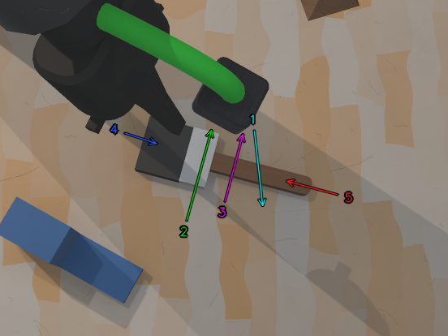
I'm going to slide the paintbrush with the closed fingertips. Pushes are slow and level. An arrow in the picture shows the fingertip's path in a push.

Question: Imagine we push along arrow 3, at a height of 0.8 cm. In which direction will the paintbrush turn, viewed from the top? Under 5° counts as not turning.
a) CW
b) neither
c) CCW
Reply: c
